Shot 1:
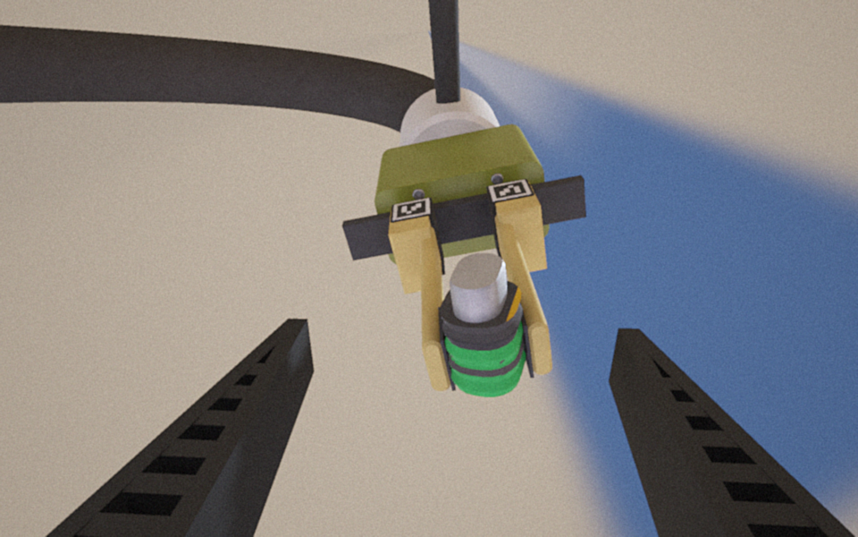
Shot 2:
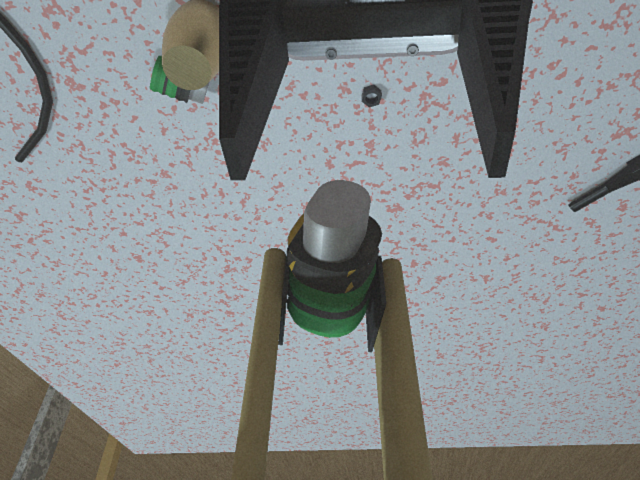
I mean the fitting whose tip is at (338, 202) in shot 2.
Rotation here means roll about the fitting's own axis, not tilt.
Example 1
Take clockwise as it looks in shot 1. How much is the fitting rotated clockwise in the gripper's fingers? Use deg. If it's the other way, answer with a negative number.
20
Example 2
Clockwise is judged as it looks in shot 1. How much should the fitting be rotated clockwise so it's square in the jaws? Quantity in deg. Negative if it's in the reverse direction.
-20
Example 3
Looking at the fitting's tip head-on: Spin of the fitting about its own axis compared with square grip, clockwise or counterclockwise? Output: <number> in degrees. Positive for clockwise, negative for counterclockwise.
20
